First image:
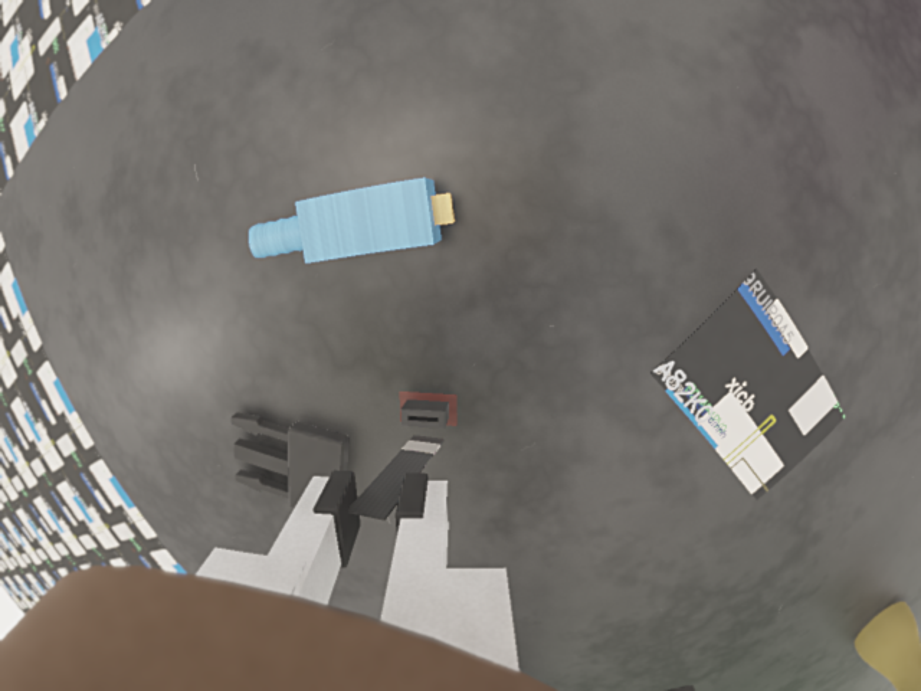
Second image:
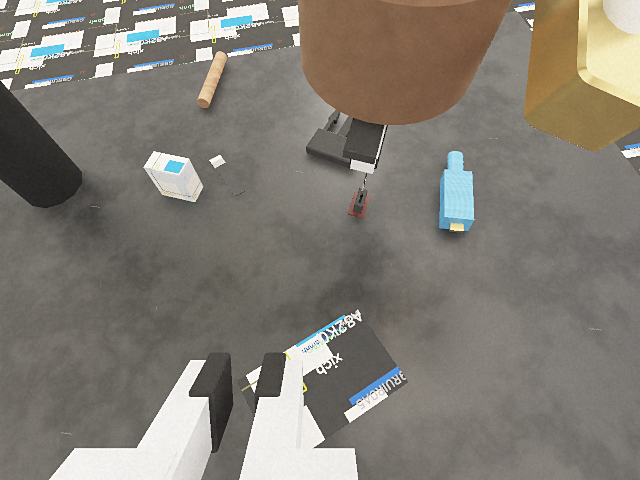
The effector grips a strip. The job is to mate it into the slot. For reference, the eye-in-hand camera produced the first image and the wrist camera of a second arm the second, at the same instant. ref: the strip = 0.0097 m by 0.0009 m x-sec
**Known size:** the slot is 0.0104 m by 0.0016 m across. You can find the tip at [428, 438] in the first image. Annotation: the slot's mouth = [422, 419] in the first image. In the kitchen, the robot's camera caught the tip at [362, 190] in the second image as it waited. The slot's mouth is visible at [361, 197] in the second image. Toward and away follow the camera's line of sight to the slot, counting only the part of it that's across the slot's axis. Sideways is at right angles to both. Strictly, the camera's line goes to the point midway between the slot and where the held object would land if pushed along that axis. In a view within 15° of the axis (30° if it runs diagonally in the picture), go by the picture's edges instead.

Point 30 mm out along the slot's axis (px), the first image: [403, 459]
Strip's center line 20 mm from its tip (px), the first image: [404, 467]
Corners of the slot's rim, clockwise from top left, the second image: [361, 191], [363, 191], [360, 203], [358, 202]
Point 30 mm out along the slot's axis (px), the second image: [367, 171]
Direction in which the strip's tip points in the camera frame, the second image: [-0.08, 0.59, 0.80]
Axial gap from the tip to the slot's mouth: 15 mm
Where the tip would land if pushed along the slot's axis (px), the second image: [359, 202]
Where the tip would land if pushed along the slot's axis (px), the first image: [436, 419]
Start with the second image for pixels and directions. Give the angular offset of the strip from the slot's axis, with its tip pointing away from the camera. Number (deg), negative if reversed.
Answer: -9.2
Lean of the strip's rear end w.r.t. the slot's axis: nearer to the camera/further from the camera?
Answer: Further
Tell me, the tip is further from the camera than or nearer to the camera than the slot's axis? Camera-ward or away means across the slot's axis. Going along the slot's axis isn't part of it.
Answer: Nearer
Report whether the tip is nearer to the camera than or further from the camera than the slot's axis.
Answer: Nearer
